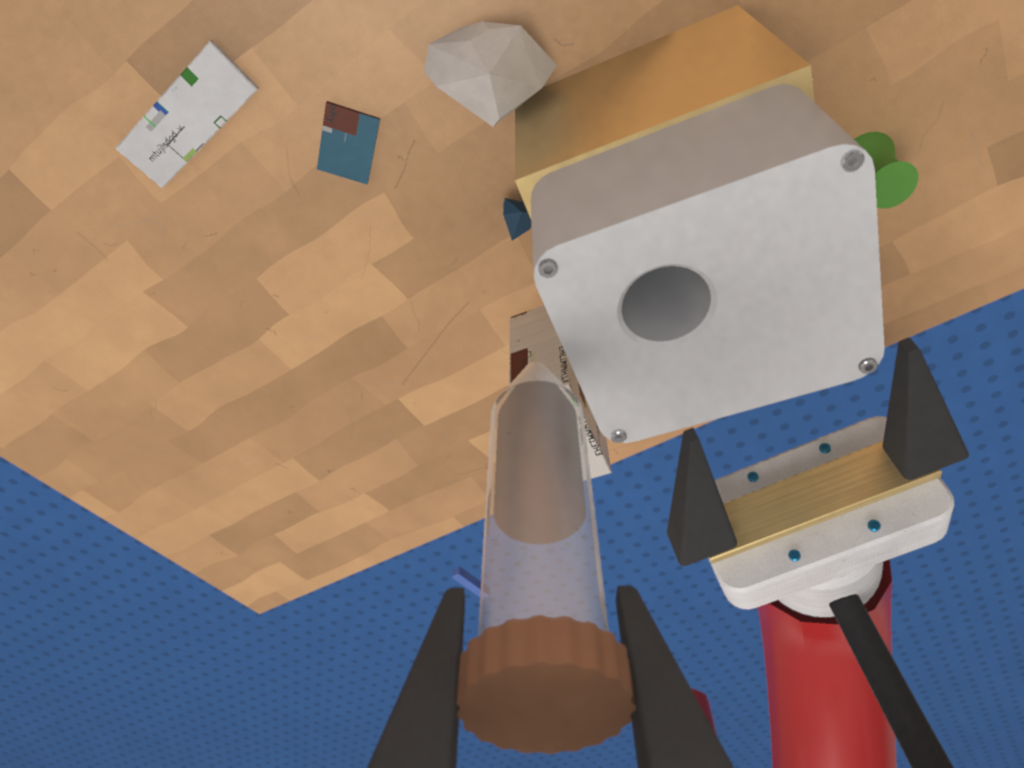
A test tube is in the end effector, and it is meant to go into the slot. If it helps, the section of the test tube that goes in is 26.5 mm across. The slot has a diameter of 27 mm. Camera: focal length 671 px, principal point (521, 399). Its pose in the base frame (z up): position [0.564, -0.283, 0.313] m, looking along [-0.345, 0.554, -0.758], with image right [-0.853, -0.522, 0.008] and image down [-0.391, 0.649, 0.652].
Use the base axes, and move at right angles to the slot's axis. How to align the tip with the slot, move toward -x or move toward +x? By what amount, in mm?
-x, 24 mm
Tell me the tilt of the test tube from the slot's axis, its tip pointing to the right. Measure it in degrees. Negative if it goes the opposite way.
0
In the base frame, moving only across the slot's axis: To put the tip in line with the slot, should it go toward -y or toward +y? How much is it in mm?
-y, 37 mm
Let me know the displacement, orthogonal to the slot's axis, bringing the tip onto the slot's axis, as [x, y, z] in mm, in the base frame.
[-24.1, -36.6, 0.0]
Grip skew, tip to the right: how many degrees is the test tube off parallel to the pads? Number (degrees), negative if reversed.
1
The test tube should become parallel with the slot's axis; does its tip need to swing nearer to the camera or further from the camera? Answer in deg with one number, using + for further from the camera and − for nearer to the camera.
-3
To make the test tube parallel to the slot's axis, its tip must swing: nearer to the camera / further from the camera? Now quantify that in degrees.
Nearer, 3 deg
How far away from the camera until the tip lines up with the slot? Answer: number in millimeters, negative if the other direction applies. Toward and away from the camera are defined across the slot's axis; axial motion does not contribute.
-10
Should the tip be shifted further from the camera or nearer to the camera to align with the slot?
Nearer
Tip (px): (535, 370)
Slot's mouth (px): (666, 308)
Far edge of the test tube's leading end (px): (537, 378)
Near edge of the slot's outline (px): (663, 269)
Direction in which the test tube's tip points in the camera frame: [0.00, -0.61, 0.79]
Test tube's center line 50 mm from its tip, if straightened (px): (540, 490)
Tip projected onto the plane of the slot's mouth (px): (535, 357)
